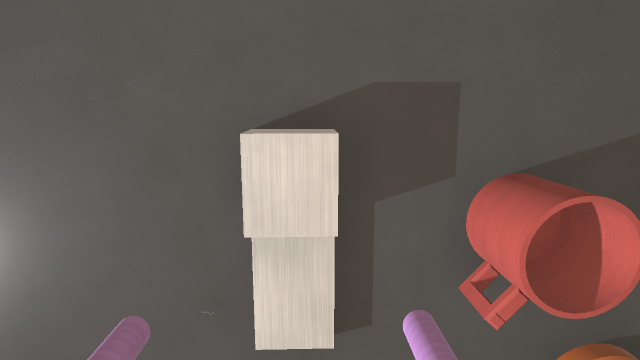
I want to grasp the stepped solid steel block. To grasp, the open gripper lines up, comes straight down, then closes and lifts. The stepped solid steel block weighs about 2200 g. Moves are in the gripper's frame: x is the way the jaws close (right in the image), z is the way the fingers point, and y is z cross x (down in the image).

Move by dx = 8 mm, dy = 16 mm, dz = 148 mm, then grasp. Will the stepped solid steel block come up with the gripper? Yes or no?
No

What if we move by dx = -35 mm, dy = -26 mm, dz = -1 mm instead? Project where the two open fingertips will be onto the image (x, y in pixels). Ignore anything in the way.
(20, 250) and (288, 245)

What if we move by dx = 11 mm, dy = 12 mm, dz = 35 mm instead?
(216, 308) and (409, 304)

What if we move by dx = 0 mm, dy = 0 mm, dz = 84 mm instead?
(214, 240) and (364, 237)

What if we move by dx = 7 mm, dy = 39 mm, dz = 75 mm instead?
(228, 319) and (379, 315)
